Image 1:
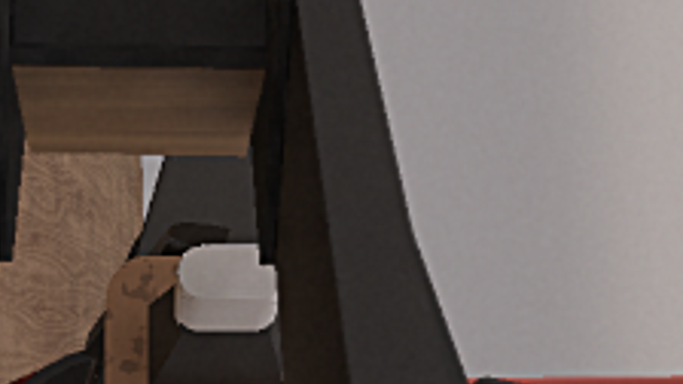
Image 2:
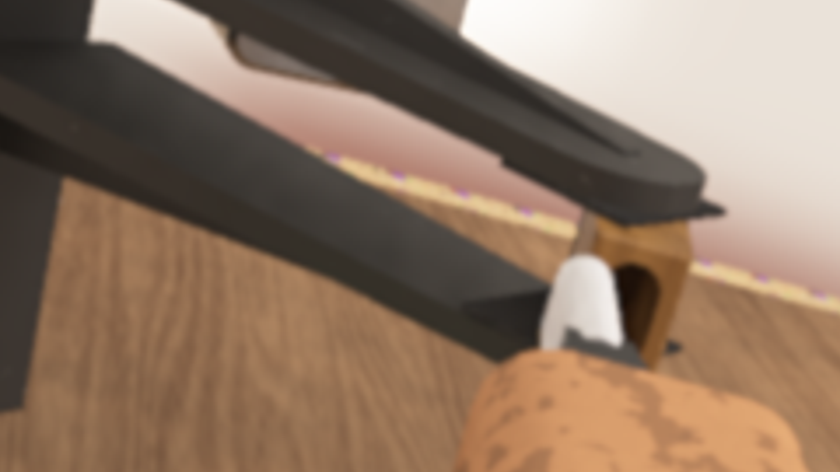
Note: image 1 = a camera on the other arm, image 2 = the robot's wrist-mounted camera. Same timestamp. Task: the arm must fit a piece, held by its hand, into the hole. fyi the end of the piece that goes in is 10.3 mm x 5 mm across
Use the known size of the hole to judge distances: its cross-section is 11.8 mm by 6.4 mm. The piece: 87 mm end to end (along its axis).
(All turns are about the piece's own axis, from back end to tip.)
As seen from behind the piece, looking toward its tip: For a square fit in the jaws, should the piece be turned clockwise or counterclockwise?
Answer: counterclockwise
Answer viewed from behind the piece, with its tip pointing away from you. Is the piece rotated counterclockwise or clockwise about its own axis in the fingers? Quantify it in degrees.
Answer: clockwise, 16.2 degrees
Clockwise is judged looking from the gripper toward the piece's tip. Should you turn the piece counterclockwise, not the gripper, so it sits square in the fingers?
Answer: yes
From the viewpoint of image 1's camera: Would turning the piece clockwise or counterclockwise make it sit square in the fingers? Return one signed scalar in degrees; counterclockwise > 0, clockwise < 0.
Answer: -16.2
